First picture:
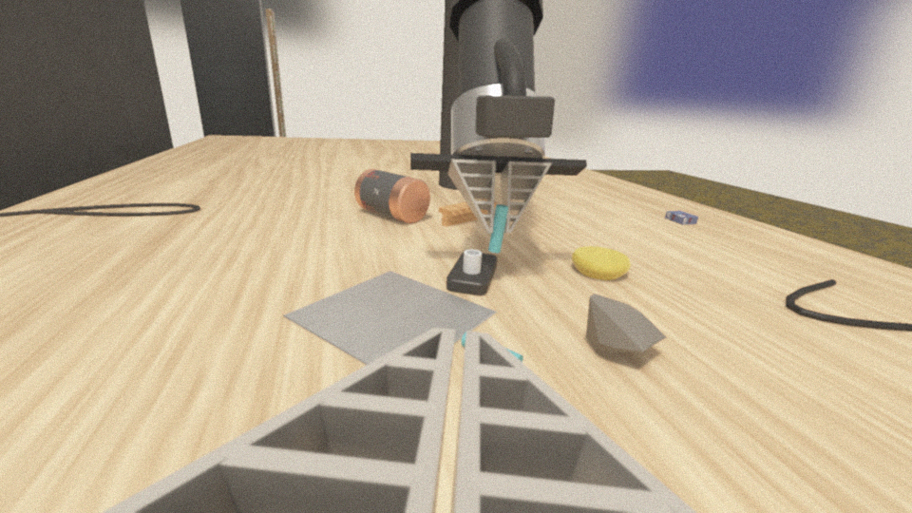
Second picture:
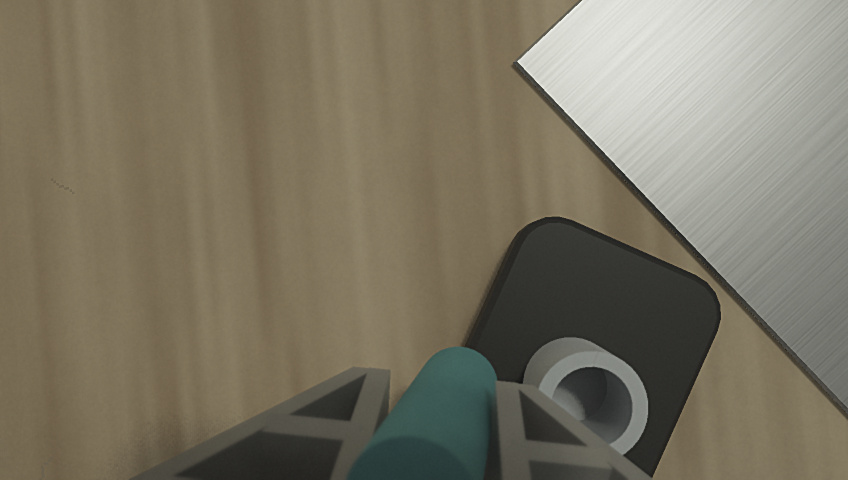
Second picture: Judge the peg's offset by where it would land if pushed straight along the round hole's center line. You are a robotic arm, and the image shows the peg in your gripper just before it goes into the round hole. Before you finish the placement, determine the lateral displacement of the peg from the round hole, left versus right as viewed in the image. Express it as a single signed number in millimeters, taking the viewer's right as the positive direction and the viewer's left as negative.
-15 mm
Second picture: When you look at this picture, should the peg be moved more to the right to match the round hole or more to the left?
right
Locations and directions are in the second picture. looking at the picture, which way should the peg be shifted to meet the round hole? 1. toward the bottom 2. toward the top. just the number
1
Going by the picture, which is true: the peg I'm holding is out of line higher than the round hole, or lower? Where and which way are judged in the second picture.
higher
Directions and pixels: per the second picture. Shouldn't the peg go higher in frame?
No
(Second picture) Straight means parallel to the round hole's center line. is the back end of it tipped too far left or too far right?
left
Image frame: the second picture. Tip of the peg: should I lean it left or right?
Left.
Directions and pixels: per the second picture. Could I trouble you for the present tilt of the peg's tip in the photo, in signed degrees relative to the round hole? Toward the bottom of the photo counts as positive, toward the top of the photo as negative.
-3°
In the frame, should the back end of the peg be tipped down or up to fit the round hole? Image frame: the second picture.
up
